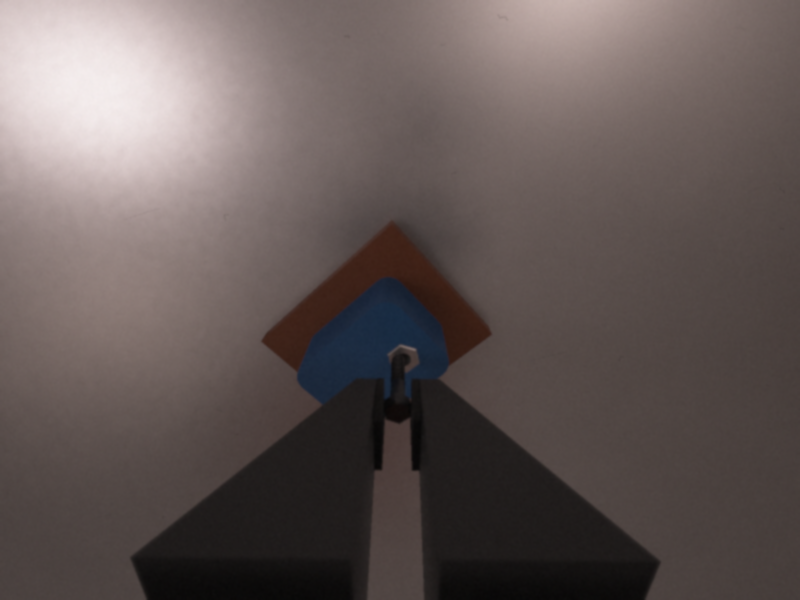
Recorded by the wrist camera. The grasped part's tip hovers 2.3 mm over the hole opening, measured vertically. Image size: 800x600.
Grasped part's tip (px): [398, 360]
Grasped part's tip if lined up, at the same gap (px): [403, 363]
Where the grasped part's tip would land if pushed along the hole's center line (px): [398, 357]
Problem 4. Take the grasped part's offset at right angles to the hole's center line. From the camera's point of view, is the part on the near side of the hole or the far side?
The near side.
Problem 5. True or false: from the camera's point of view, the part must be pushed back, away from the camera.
True
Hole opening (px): [403, 359]
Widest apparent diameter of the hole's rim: 15 px
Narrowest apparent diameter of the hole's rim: 13 px
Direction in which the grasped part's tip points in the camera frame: [0.00, -0.40, 0.92]
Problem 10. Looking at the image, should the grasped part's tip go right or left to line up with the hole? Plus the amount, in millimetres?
Right, 2 mm
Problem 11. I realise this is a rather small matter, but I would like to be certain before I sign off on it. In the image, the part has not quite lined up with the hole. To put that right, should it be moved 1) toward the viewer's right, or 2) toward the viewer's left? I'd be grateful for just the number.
1
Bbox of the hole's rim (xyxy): [396, 353, 411, 366]
